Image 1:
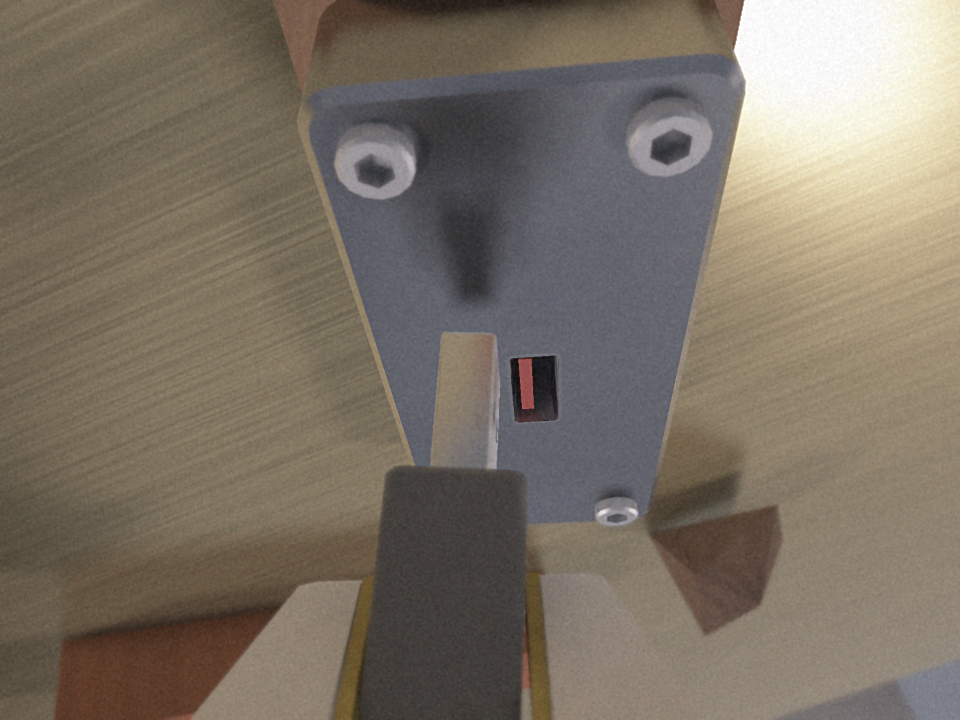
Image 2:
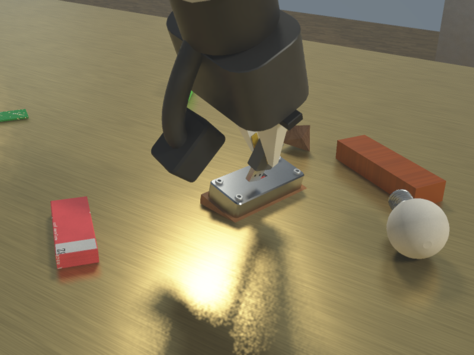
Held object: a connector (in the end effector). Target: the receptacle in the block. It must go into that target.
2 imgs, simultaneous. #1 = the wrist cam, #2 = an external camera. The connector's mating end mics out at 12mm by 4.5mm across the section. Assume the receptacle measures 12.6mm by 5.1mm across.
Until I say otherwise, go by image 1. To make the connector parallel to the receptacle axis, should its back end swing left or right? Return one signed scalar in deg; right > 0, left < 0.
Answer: 5
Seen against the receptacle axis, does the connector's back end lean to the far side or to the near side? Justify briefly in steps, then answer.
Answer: If it were straight, the connector would be seen about 53° from end-on
It's seen about 67° from end-on
Its back end leans 67 - 53 = 14° to the far side, so its leading end points to the near side
Final answer: Far side
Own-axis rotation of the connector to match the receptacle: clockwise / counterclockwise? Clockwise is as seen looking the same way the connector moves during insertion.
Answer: Counterclockwise
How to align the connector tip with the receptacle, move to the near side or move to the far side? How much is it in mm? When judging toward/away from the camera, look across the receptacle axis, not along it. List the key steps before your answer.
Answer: Image 1: leading end at (473, 360), receptacle at (535, 390)
Image 2: leading end at (252, 179), receptacle at (259, 176)
Let g be the gap along the axis, d the offset away from image 1's camera, and s the offset to the right in image 1
s ≈ -5.9 mm
In image 1 it looks -3.1 mm out along the axis: 0.83 g + 0.56 d + 0.02 s = -3.1
In image 2 it looks -4.8 mm across the axis (right is positive): 0.64 d - 0.77 s = -4.8
Solving: g = 6.3 mm, d = -14.6 mm
Final answer: 14.6 mm to the far side
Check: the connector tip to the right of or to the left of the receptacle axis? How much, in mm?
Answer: 5.9 mm left
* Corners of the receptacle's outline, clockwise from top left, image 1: (508, 357), (558, 354), (558, 419), (514, 422)
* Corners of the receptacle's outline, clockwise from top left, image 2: (251, 177), (263, 172), (267, 175), (256, 180)
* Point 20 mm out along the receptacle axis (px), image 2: (264, 155)
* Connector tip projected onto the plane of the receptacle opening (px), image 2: (250, 186)
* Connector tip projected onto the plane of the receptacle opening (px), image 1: (472, 305)
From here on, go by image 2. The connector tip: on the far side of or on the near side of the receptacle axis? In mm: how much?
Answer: 15.1 mm to the near side
